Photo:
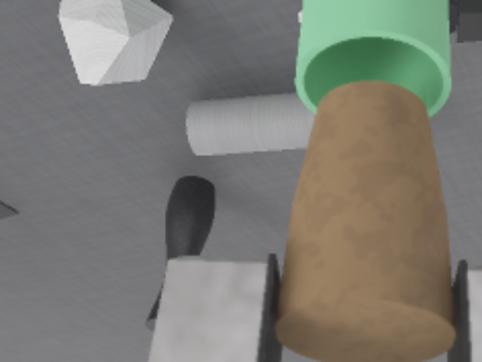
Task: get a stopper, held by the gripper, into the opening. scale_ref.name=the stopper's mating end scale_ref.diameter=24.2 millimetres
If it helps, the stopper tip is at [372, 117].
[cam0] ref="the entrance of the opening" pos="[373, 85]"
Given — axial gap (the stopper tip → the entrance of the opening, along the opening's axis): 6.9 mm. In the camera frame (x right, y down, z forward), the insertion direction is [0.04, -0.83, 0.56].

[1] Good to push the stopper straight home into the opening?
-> Yes. It's lined up and straight, so push it straight in.

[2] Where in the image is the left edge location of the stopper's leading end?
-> [316, 115]

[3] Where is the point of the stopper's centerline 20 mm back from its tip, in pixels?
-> [368, 218]

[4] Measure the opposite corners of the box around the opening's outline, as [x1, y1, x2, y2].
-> [303, 36, 443, 127]

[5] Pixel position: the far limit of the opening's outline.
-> [371, 127]

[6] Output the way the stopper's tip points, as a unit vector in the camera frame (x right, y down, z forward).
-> [0.04, -0.83, 0.56]

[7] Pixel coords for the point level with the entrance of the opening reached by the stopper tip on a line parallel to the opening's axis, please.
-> [373, 85]

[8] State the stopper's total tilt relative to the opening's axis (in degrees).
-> 0
